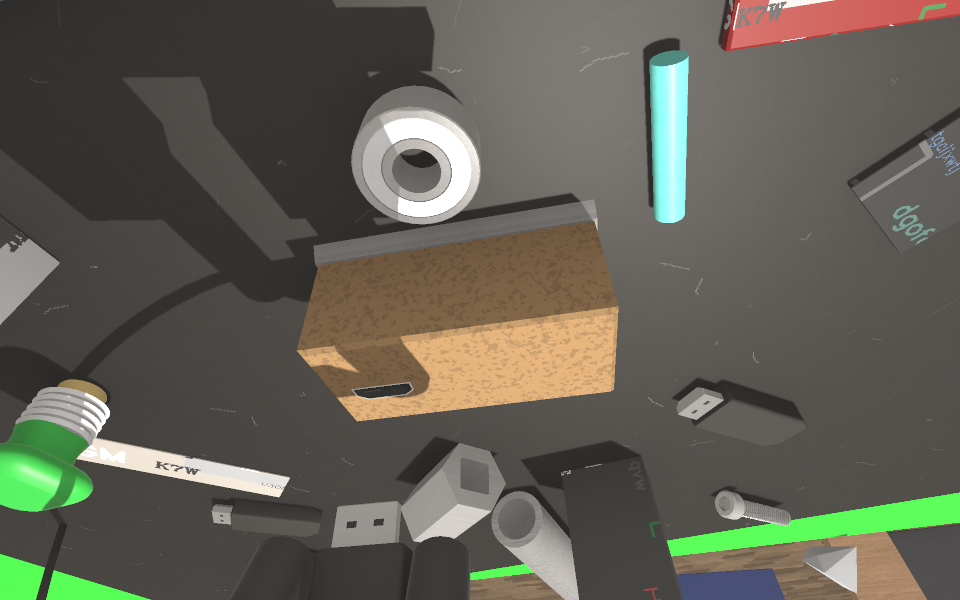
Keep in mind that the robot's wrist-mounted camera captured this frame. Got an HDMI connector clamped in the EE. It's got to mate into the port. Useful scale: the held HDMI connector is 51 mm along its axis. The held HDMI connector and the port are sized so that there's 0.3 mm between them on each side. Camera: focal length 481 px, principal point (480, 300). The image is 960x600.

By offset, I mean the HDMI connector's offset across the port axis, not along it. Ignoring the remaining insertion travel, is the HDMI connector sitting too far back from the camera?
Yes.
